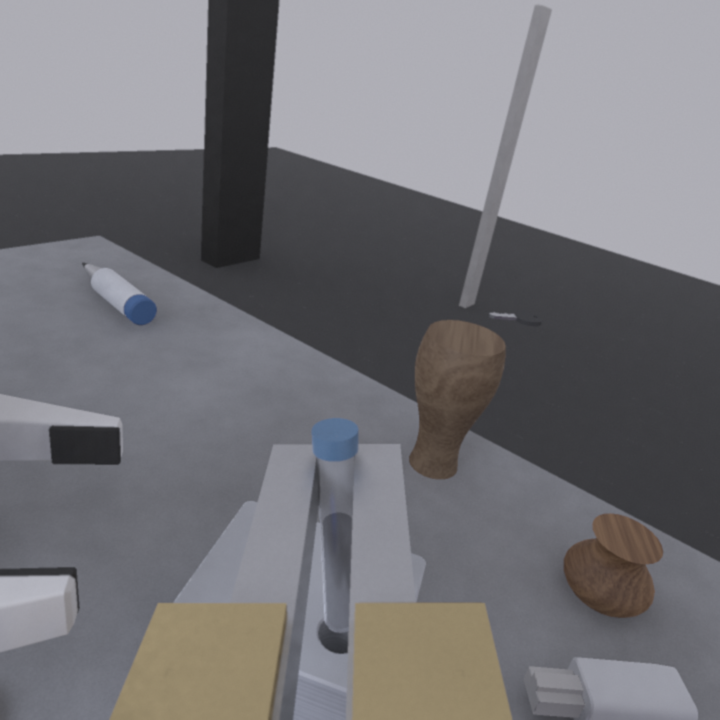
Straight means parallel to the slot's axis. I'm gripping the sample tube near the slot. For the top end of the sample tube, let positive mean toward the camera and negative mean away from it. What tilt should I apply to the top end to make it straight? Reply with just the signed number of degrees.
3
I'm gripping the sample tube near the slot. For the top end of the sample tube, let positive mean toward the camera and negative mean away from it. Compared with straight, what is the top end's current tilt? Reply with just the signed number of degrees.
-3
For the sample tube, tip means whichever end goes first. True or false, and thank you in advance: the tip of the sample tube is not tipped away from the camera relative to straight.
True
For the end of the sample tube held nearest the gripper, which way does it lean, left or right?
left
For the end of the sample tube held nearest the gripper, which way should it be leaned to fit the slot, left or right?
right
